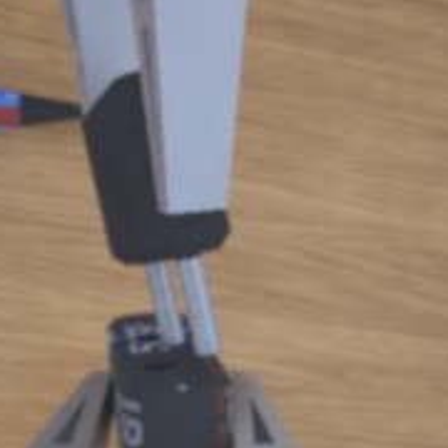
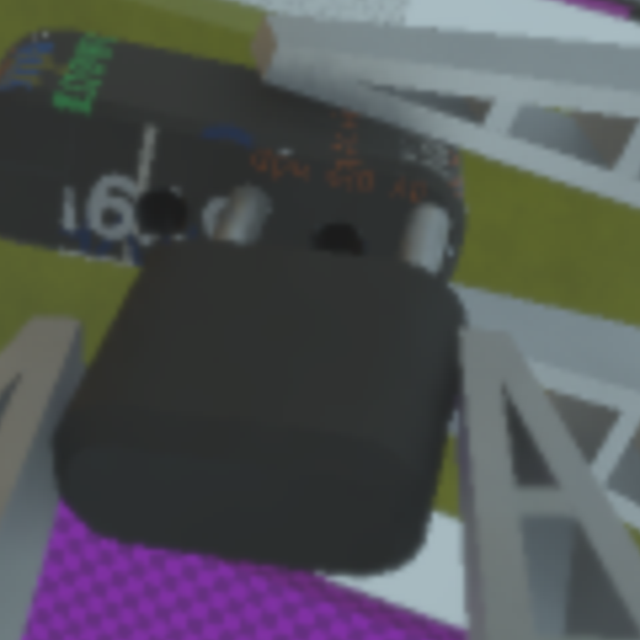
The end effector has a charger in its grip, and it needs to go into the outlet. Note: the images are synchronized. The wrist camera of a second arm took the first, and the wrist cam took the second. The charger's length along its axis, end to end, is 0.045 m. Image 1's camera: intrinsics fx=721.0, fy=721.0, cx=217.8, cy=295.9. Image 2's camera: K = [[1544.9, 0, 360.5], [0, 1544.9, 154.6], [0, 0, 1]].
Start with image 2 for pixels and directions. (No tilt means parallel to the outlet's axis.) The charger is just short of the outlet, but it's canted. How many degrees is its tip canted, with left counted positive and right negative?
-9°
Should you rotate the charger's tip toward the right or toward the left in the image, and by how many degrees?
Toward the left, 9°
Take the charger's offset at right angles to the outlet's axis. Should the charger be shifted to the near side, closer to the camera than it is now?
No
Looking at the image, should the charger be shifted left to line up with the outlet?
Yes
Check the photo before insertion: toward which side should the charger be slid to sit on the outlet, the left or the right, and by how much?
The left, 9.1 mm
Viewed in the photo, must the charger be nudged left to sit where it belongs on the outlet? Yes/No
Yes
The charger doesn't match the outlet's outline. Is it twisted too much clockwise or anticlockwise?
anticlockwise
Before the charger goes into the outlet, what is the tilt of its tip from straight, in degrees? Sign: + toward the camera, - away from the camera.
+8°
